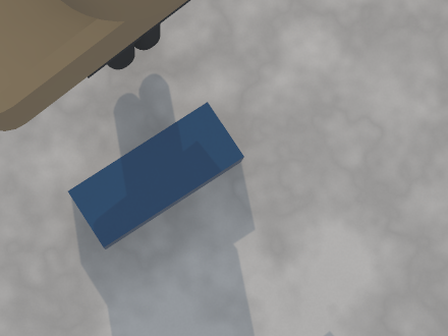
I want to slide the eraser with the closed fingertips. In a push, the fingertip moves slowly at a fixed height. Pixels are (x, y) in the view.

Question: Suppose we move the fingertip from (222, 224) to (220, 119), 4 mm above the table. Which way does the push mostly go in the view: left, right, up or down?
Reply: up

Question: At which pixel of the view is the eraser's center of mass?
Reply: (156, 176)

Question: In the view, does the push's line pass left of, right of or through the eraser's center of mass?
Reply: Right of it

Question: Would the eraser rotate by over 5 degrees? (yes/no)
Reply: yes
